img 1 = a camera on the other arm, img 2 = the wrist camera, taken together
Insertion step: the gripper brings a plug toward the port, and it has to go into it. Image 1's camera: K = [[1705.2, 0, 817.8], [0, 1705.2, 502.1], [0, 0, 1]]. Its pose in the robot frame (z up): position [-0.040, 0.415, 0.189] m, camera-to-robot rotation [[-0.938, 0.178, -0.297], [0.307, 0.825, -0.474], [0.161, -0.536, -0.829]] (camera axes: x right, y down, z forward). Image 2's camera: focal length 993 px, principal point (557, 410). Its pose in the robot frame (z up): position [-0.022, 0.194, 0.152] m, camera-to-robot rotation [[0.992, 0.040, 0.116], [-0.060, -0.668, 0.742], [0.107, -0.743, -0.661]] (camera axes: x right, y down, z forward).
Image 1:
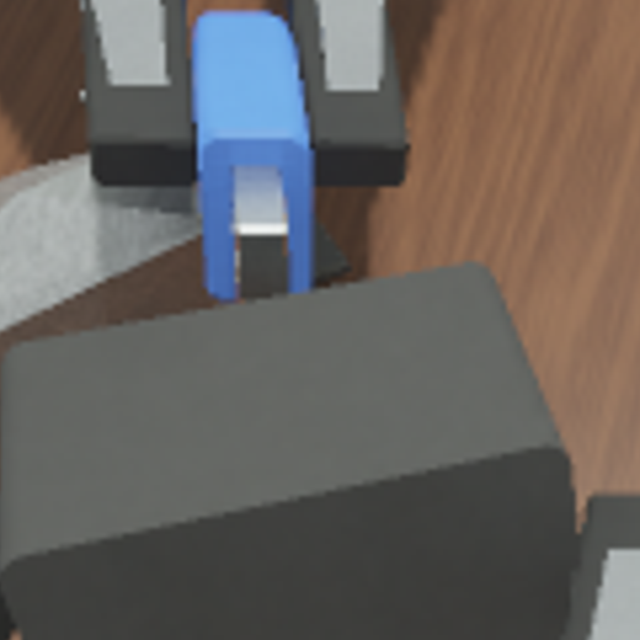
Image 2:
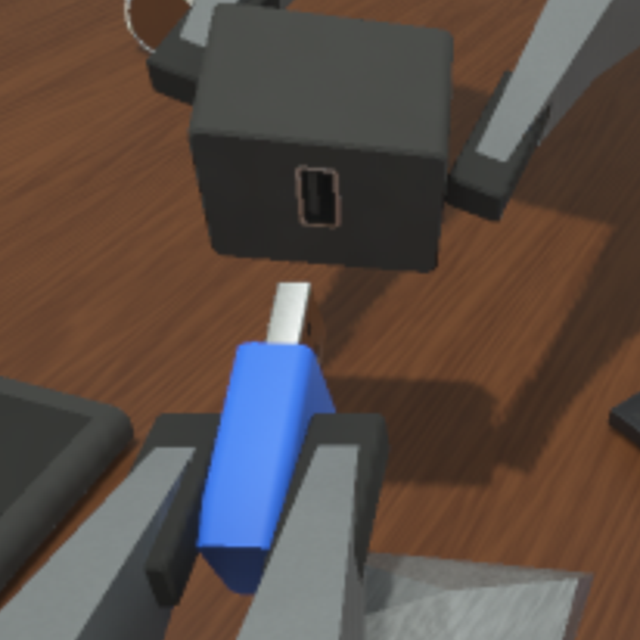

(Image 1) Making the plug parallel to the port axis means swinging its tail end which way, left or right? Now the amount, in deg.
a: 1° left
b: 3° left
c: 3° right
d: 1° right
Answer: b

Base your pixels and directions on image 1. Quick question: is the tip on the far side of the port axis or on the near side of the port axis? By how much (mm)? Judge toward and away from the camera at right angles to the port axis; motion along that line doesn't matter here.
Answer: 1 mm to the near side

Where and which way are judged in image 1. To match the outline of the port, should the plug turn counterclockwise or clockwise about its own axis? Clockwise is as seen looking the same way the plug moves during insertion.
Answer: Clockwise

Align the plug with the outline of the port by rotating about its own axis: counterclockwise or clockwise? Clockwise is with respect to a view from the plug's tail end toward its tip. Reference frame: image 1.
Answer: Clockwise

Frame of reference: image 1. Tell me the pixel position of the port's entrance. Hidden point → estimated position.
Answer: (290, 423)

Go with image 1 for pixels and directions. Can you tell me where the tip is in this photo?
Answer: (264, 287)

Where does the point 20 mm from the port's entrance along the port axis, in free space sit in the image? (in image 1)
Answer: (264, 299)

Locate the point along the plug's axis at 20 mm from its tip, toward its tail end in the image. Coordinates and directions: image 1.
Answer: (253, 180)

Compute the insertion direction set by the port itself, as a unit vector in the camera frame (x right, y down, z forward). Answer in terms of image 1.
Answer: [0.34, 0.59, -0.73]

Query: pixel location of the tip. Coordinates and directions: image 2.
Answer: (303, 307)

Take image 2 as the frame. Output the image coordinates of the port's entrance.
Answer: (318, 198)

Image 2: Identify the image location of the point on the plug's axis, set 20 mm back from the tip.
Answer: (279, 429)

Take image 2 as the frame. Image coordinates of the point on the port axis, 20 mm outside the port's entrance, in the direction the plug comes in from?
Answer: (305, 306)

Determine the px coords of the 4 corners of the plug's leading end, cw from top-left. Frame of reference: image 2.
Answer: (277, 280), (310, 281), (327, 331), (297, 330)

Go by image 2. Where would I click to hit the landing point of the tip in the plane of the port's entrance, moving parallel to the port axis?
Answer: (317, 194)

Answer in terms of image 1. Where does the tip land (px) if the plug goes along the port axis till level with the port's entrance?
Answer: (291, 415)

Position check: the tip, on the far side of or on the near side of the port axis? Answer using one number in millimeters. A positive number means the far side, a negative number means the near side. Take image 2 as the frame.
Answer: -1

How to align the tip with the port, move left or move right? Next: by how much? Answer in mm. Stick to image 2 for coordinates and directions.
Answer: 0 mm
